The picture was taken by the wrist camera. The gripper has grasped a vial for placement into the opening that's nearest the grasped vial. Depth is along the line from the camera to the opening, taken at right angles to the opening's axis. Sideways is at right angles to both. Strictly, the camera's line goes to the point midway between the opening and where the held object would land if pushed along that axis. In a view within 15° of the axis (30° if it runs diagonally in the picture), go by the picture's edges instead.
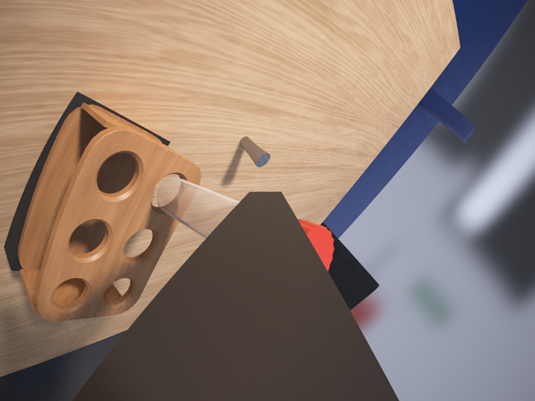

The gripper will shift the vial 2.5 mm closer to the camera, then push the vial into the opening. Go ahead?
No. That move goes the wrong way. Swing the vial's tail end 6° down in the image and 20° farther from the camera, pivoting on its tip. Move the vial 2.5 mm farther from the camera. Then slide it straight in.
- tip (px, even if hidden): (172, 195)
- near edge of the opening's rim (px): (158, 184)
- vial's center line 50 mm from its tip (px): (213, 216)
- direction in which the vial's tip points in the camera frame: [-0.71, -0.32, 0.63]
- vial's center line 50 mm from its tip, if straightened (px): (223, 237)
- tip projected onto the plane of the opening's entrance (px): (168, 191)
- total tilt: 21°
